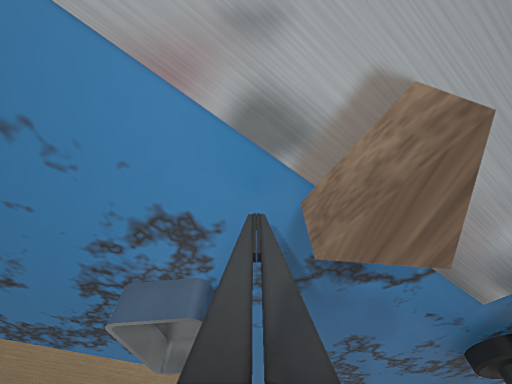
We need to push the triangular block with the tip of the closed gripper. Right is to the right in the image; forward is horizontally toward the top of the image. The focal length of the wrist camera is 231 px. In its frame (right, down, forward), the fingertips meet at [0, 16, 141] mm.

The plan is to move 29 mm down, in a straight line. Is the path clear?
No

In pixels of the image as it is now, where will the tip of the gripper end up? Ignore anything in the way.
[256, 190]
